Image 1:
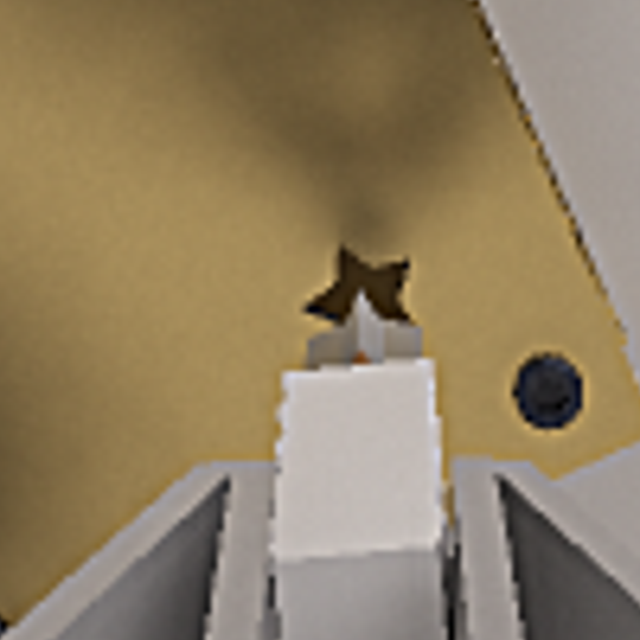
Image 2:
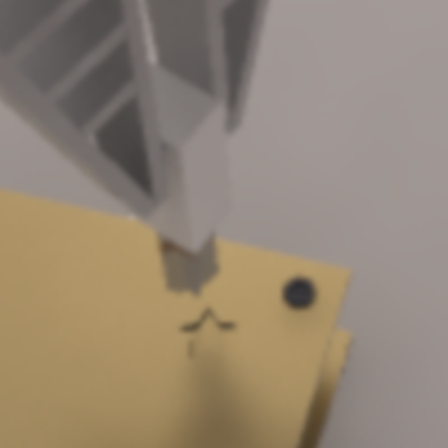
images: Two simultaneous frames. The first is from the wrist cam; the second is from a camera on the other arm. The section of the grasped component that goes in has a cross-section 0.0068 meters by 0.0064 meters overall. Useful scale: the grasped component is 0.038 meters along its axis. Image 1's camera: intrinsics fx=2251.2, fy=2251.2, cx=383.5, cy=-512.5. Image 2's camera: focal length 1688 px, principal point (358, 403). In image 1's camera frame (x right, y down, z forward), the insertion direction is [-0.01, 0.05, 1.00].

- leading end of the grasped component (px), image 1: (365, 337)
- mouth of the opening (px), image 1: (364, 302)
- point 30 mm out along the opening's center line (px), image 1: (363, 485)
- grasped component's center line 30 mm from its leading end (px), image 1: (365, 570)
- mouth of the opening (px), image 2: (208, 334)
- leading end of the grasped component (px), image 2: (191, 283)
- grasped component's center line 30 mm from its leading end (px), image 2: (171, 148)
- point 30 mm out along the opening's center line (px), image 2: (185, 209)
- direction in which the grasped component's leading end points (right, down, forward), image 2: [-0.02, 0.42, 0.91]
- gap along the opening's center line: 11.5 mm
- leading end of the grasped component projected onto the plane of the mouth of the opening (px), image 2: (200, 327)
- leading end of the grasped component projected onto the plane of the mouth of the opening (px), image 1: (365, 278)

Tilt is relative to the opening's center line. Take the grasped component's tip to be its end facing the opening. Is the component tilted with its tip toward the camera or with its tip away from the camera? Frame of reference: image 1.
It's tilted 2° with its tip toward the camera.

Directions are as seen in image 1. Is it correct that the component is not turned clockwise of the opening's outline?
No

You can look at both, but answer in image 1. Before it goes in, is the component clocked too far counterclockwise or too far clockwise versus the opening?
clockwise

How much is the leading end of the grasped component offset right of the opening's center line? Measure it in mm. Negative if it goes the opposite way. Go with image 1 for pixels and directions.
0.1

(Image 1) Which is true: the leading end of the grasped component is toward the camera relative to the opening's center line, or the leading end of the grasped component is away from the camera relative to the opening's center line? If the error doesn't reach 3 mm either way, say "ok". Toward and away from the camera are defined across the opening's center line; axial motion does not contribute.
ok

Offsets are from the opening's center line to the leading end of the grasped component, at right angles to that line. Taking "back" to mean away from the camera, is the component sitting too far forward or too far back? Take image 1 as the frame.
too far forward

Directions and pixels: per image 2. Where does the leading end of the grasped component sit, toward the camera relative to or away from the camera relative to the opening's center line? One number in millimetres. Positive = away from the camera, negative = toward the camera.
1.2
